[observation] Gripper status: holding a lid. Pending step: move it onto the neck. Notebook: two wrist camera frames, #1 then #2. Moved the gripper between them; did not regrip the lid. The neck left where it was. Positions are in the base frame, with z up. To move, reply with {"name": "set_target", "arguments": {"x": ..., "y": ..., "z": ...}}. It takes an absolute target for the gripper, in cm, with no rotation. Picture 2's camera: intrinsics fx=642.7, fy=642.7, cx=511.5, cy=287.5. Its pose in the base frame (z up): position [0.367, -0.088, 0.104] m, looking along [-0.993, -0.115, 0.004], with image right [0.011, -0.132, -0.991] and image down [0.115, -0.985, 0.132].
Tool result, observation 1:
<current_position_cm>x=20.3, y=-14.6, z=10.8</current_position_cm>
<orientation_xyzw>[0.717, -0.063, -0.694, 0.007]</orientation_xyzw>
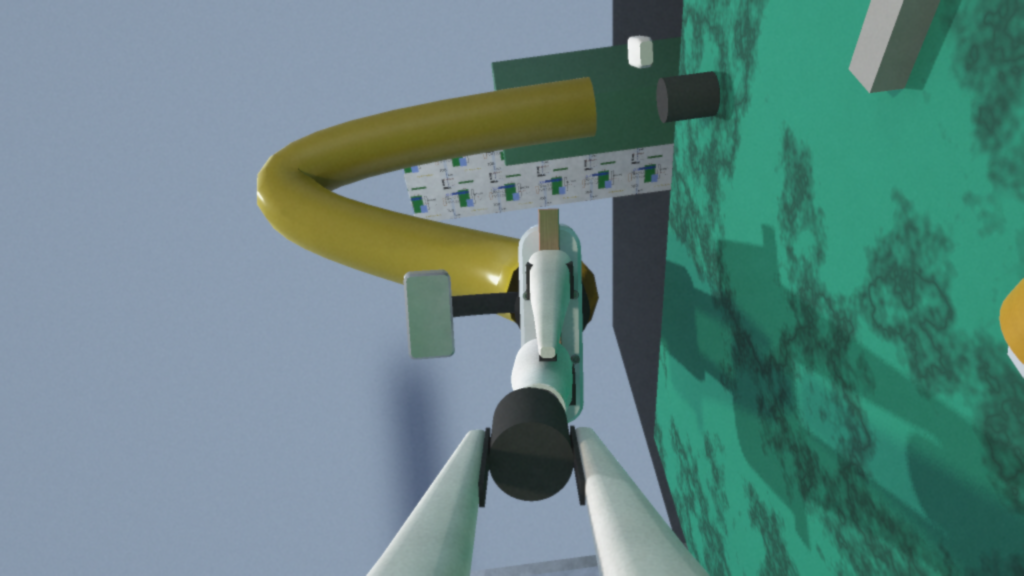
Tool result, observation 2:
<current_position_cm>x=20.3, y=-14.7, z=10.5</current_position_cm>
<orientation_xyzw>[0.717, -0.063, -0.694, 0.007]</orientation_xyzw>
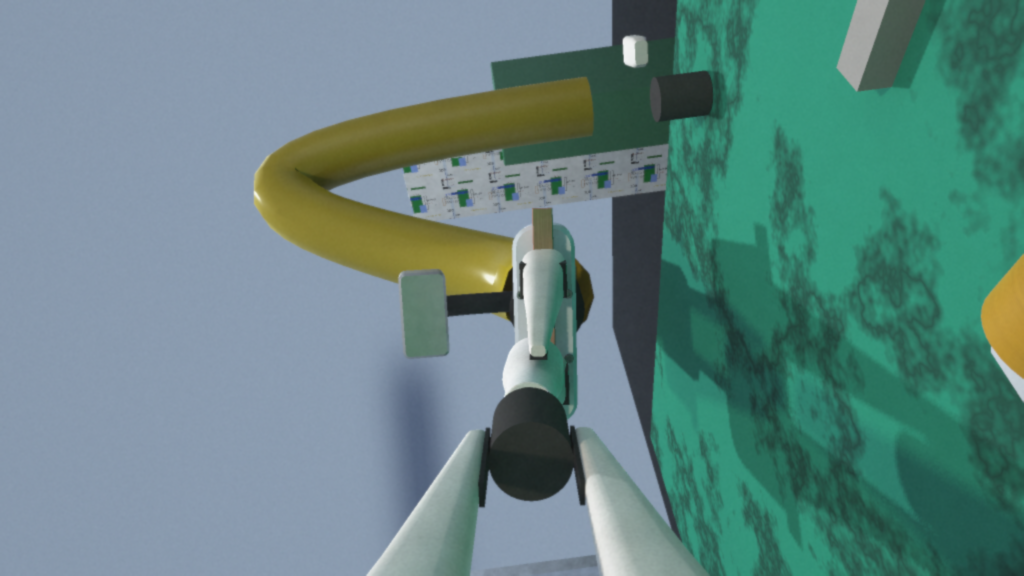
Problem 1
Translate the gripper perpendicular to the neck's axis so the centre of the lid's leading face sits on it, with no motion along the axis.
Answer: {"name": "set_target", "arguments": {"x": 20.3, "y": -14.9, "z": 10.6}}
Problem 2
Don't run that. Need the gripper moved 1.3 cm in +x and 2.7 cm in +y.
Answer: {"name": "set_target", "arguments": {"x": 21.6, "y": -12.0, "z": 10.5}}
